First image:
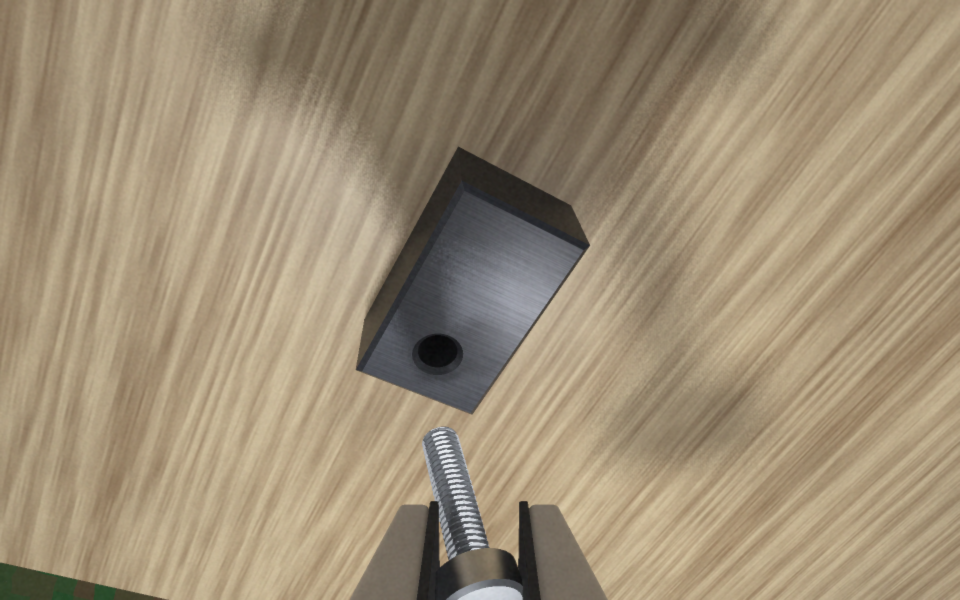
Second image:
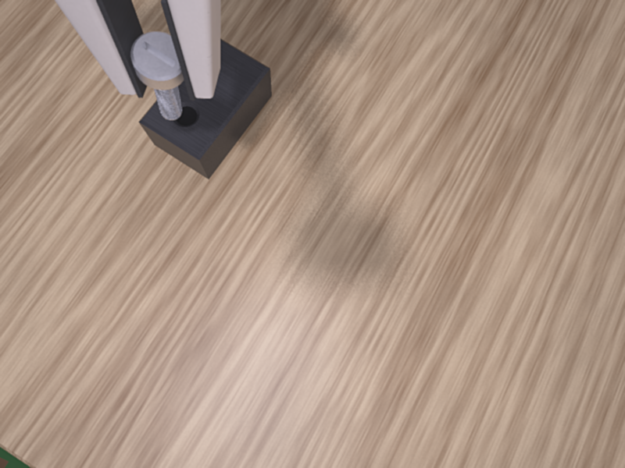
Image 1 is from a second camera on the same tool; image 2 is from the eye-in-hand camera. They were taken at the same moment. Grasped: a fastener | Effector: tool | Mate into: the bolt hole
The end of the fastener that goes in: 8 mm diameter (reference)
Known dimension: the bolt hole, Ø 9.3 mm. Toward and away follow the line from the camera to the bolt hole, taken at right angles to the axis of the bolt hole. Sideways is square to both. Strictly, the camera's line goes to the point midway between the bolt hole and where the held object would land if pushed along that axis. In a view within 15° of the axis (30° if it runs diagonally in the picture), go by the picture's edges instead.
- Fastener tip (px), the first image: [439, 438]
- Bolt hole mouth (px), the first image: [437, 354]
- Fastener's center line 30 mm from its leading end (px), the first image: [471, 564]
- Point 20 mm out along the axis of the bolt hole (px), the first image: [438, 411]
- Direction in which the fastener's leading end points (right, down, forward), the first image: [-0.24, -0.57, 0.79]
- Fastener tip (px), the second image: [171, 110]
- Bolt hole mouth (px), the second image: [185, 114]
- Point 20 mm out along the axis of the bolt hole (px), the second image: [173, 87]
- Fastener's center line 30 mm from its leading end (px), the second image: [162, 69]
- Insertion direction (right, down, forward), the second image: [-0.05, 0.23, 0.97]
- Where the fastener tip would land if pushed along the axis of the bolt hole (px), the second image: [182, 133]
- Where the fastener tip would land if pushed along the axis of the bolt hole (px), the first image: [439, 384]

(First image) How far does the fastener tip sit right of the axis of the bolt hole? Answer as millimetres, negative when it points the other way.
0.2

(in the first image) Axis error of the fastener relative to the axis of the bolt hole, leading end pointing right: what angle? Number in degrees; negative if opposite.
-10

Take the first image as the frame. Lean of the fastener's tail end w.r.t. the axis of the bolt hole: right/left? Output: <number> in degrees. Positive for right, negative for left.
10

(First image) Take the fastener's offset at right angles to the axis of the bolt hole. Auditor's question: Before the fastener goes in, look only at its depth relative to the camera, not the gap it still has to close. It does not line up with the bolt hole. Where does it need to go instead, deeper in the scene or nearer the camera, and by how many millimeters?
Nearer the camera, 8.8 mm

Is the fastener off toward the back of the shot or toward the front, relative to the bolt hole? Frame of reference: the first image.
Toward the back

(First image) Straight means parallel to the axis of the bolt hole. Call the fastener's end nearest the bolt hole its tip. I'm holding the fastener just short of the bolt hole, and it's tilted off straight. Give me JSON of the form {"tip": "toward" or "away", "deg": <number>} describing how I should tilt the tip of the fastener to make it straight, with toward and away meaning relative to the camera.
{"tip": "away", "deg": 5}

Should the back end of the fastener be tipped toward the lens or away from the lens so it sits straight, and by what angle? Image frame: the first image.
Toward the lens, 5°
